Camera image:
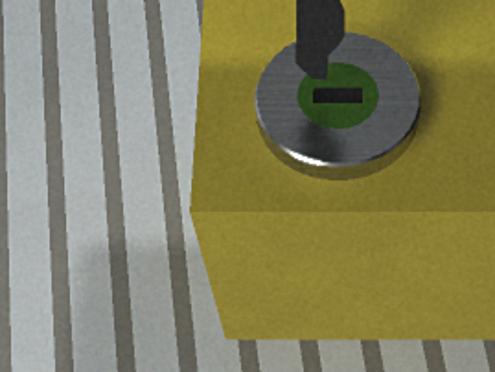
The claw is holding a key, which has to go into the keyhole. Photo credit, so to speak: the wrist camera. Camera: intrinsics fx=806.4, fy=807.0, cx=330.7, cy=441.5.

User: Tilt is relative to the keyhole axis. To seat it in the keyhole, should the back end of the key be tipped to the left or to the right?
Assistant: left
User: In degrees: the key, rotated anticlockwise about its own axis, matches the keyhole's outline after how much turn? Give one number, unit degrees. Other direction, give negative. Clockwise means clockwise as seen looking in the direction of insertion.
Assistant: 0.0
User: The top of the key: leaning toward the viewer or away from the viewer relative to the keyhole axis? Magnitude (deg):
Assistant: 0.3 degrees away
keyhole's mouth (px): [338, 95]
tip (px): [319, 72]
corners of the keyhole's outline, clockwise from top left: [313, 87], [362, 87], [362, 103], [313, 103]
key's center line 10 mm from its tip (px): [322, 21]
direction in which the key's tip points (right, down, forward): [-0.05, 0.32, 0.94]
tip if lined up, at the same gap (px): [338, 69]
